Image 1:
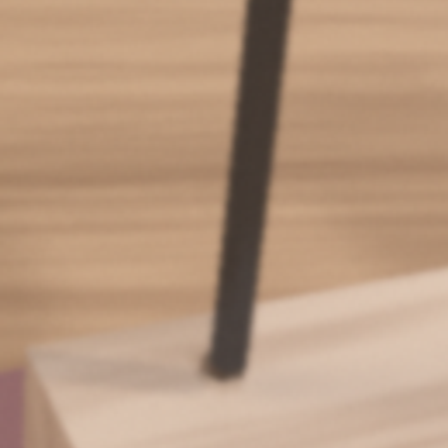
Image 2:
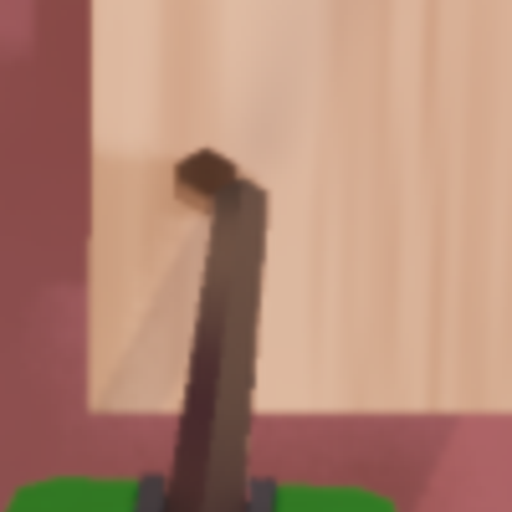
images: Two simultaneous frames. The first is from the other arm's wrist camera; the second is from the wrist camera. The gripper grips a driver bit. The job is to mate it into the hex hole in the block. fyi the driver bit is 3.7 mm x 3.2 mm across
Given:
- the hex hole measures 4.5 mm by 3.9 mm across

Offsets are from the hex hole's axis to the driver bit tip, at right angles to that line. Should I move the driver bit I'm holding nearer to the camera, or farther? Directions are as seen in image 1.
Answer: I should move it farther.
